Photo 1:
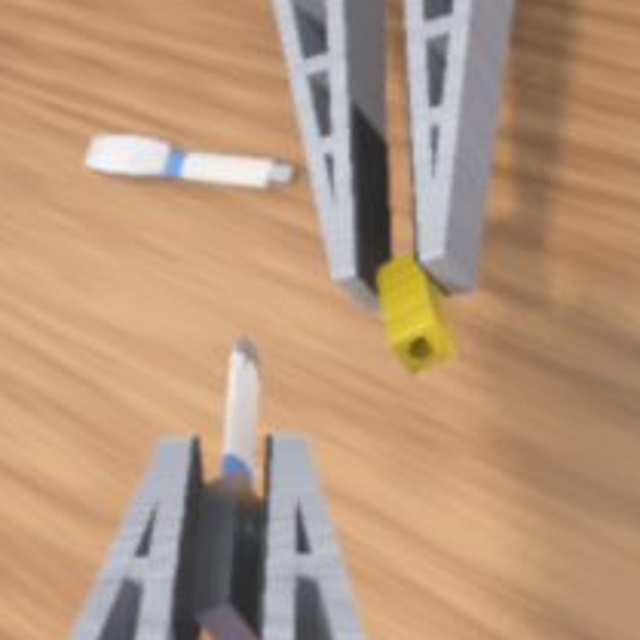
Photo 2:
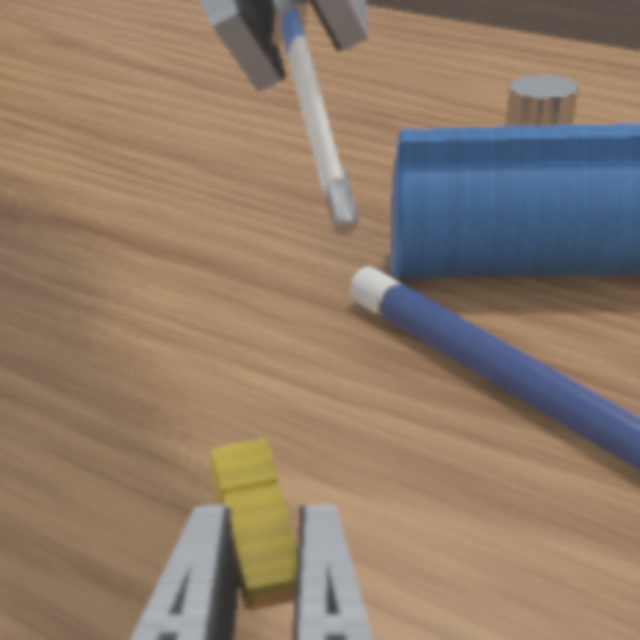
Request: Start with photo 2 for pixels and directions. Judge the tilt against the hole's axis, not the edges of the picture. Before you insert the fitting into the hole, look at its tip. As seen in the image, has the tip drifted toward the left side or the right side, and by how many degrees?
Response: The left side, 2 degrees
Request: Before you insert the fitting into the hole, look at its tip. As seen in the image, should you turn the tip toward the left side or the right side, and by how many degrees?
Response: The right side, 2 degrees
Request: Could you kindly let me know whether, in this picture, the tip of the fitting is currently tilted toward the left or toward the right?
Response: The tip is tilted toward the left.
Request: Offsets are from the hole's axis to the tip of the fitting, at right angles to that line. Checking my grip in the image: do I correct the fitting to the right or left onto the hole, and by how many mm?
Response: Left, 24.3 mm
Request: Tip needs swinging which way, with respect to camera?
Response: Toward the camera.
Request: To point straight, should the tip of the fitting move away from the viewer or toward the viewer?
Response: toward
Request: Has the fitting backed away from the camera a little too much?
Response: No
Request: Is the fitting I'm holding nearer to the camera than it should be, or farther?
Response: It's nearer than it should be.
